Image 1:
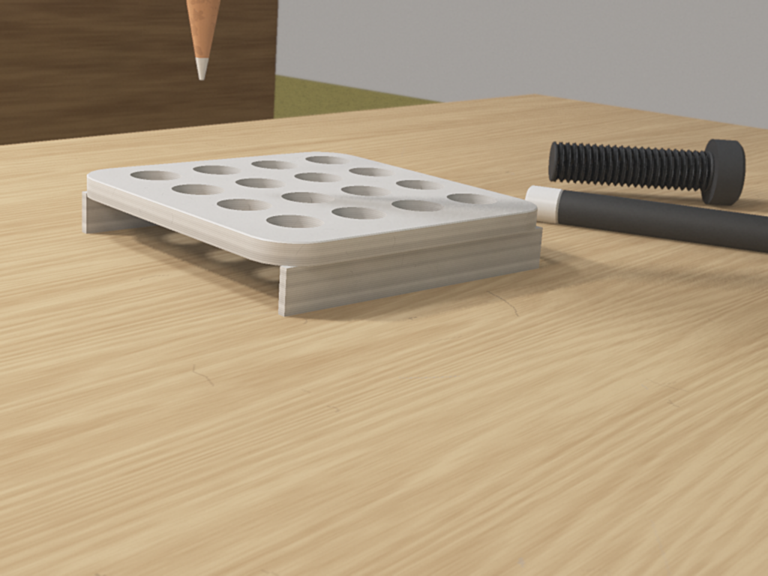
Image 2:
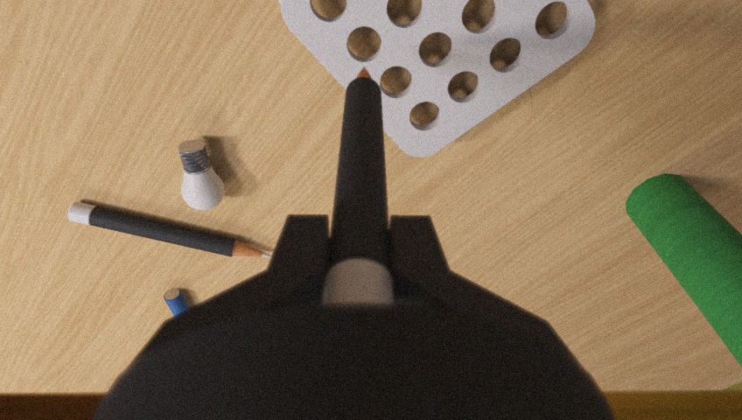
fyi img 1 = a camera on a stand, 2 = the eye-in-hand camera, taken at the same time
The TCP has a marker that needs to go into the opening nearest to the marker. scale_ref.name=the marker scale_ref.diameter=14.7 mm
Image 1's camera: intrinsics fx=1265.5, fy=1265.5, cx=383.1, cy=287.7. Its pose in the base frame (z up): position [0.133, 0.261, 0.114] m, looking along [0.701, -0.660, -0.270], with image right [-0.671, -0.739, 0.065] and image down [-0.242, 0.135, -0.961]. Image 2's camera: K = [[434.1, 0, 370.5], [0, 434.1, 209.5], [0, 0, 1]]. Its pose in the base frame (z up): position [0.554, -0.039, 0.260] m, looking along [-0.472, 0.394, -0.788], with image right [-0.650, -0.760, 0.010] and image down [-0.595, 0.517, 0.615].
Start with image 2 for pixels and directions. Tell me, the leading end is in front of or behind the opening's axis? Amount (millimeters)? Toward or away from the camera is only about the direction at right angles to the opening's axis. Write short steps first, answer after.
Image 2: leading end at (364, 68), opening at (364, 44)
Image 1: leading end at (201, 79), opening at (198, 189)
Let g be the gap along the axis, d the offset away from image 2's camera, and s the offset to the right in image 2
s ≈ 0.1 mm
In image 2 it looks 10.2 mm out along the axis: 0.29 g + 0.96 d = 10.2
In image 1 it looks 38.0 mm out along the axis: 0.98 g - 0.2 d - 0.02 s = 38.0
Solving: g = 38.6 mm, d = -1.0 mm
Final answer: 1.0 mm in front
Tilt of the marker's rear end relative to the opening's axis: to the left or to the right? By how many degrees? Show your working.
Leading end at (364, 68)
50 mm back along its center line: (362, 115)
If it were straight, that would be at (363, 116)
The difference has a component of 0.9 px to the left
At about 2.69 px/mm, that's 0.9 / 2.69 = 0.3 mm
Its rear end leans asin(0.3 / 50) = 0° that way
Final answer: 0°
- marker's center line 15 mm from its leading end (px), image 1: (202, 35)
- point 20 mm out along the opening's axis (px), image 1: (199, 133)
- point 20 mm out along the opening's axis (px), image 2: (364, 57)
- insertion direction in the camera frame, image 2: [-0.01, -0.62, 0.79]
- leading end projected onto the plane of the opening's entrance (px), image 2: (364, 42)
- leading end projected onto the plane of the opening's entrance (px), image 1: (198, 188)
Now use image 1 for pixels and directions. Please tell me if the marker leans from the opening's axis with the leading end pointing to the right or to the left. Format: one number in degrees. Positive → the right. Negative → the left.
0
